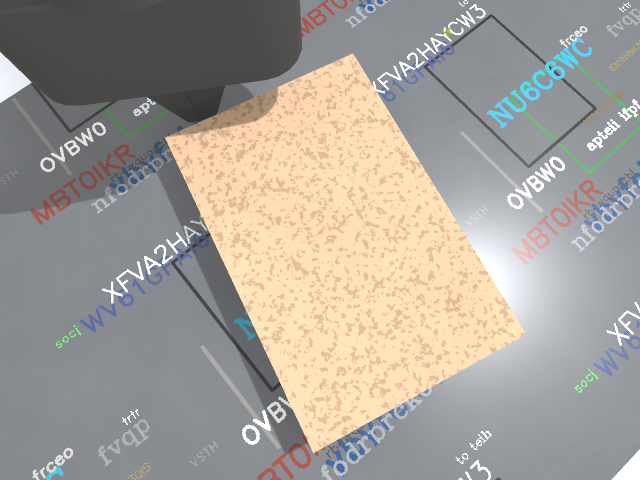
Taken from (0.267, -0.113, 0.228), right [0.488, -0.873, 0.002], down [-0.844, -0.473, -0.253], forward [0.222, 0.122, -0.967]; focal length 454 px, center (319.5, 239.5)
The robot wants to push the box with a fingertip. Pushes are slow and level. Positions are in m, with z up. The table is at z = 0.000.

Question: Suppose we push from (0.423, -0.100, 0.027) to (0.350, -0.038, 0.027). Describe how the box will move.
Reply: It slides, and turns counterclockwise by about 30° (seen from above).
